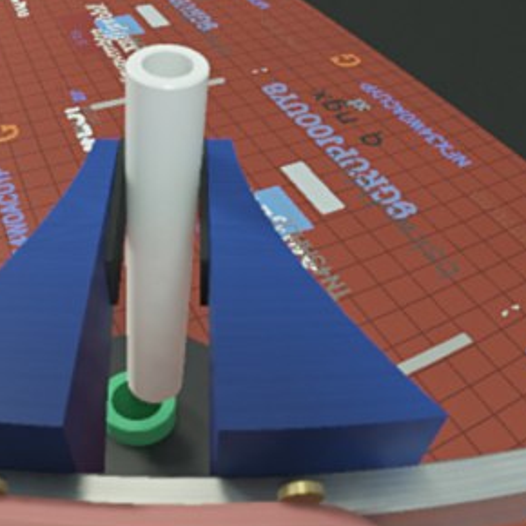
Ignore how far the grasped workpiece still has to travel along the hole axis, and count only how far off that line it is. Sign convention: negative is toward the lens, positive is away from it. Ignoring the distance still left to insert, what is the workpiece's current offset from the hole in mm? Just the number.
-5.6
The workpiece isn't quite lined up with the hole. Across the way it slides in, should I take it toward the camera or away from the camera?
away
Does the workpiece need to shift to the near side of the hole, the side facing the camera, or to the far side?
far
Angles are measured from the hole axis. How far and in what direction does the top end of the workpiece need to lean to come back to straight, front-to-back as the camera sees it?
4° away from the camera
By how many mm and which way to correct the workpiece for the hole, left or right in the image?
5.0 mm left
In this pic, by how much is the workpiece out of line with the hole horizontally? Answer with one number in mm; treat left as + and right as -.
-5.0 mm
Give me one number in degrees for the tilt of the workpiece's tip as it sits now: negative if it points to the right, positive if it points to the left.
+3°
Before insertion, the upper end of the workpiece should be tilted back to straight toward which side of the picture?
Left
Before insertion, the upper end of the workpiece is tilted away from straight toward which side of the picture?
Right
